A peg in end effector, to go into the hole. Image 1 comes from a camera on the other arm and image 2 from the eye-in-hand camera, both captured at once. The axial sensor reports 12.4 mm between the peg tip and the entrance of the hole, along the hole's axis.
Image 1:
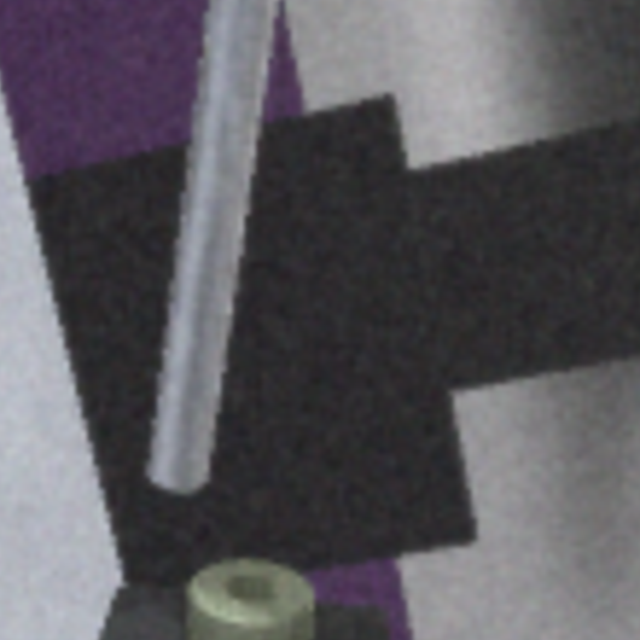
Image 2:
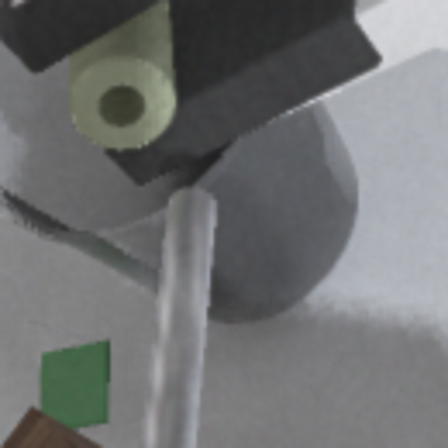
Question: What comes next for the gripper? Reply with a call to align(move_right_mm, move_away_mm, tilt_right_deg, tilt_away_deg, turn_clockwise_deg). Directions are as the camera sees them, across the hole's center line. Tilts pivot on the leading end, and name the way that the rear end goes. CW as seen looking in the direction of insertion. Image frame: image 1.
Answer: align(7.8, 3.5, -4, -5, 0)
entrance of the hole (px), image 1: [252, 588]
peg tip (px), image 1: [176, 485]
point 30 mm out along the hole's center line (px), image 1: [276, 294]
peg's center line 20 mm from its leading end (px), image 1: [206, 270]
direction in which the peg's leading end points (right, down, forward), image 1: [-0.18, 0.86, 0.48]
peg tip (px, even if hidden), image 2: [192, 202]
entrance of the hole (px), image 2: [121, 106]
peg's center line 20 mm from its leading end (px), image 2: [180, 325]
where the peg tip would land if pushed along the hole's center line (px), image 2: [187, 133]
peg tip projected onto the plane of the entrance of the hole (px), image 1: [170, 601]

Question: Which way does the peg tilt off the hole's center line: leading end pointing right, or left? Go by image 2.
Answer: right

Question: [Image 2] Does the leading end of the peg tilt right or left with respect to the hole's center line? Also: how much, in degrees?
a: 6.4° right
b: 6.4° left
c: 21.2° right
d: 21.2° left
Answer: a

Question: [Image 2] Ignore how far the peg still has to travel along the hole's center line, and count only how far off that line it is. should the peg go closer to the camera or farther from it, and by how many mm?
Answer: closer to the camera, 4 mm

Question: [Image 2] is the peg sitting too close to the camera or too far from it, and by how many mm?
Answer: too far from the camera, 4 mm
